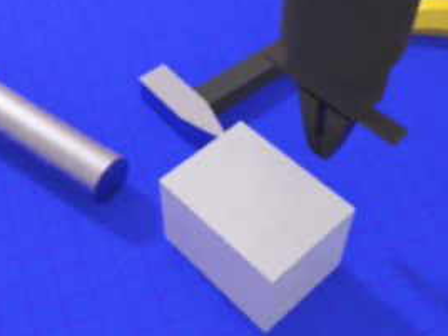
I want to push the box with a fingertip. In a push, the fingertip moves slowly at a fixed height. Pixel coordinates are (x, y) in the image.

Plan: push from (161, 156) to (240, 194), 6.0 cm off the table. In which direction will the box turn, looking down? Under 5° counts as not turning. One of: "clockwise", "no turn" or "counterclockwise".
no turn

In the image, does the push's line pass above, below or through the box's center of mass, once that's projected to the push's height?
Through it
